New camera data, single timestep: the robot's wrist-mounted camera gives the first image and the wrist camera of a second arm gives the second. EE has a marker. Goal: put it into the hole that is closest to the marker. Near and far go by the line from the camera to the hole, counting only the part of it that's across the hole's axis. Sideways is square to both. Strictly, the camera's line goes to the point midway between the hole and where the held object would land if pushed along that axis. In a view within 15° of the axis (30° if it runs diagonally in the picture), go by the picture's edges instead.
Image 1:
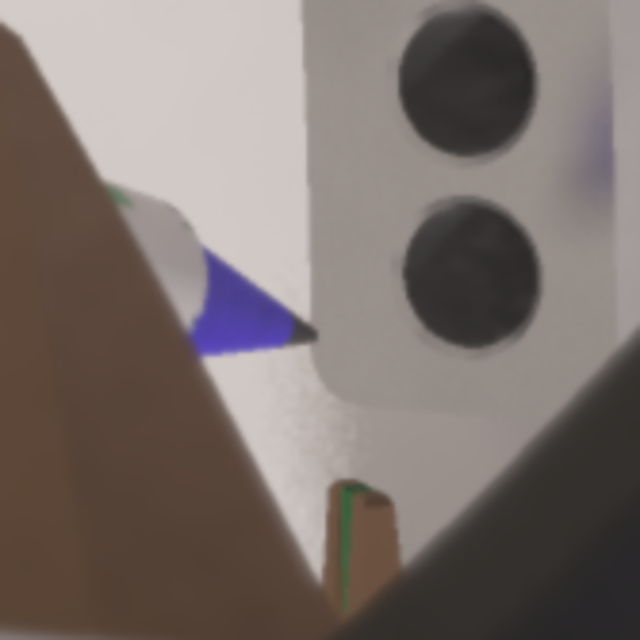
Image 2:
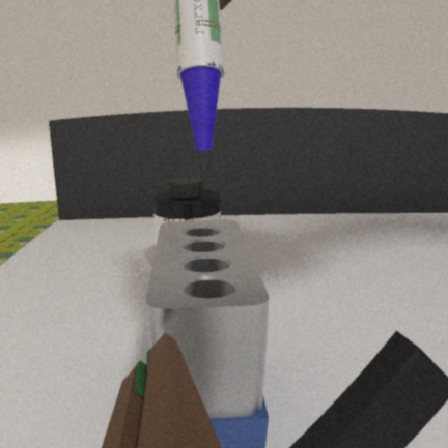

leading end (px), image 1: [311, 335]
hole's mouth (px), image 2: [209, 286]
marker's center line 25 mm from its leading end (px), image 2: [202, 110]
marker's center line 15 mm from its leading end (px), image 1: [247, 319]
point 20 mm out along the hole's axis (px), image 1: [396, 308]
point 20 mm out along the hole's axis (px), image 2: [208, 234]
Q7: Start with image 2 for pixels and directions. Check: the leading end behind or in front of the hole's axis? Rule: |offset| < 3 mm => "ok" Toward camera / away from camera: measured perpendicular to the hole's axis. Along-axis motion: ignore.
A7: ok
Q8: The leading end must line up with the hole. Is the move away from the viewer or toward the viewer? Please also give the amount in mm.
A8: 0.9 mm toward
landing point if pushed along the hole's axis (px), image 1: [461, 271]
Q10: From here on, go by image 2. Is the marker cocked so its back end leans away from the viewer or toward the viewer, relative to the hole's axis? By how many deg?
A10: 18° away
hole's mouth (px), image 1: [465, 278]
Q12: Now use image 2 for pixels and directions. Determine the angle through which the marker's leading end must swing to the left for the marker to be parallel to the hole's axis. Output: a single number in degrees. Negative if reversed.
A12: -1
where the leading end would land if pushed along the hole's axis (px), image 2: [207, 285]
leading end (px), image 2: [204, 178]
